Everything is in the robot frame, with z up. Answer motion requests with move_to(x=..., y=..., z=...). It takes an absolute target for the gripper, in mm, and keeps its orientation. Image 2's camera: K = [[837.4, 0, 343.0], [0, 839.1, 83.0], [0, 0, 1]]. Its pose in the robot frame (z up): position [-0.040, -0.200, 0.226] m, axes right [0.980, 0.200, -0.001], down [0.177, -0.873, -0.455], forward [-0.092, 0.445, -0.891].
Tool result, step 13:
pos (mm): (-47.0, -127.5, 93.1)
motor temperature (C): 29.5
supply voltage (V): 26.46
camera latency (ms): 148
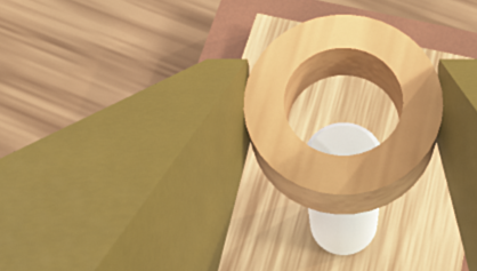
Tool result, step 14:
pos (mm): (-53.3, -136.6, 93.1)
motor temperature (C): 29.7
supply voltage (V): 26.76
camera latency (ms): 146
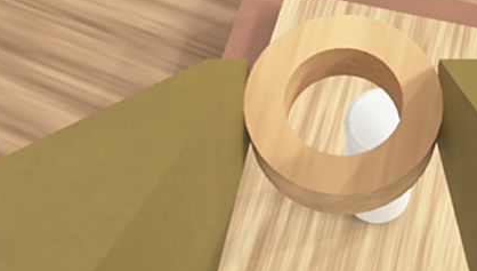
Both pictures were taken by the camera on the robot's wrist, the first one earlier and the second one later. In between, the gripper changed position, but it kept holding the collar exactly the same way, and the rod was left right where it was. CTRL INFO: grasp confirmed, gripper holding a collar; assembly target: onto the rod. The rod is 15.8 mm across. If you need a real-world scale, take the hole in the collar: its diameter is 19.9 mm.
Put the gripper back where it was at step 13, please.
move_to(x=-47.0, y=-127.5, z=93.1)
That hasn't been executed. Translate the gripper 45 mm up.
move_to(x=-53.3, y=-136.6, z=138.1)
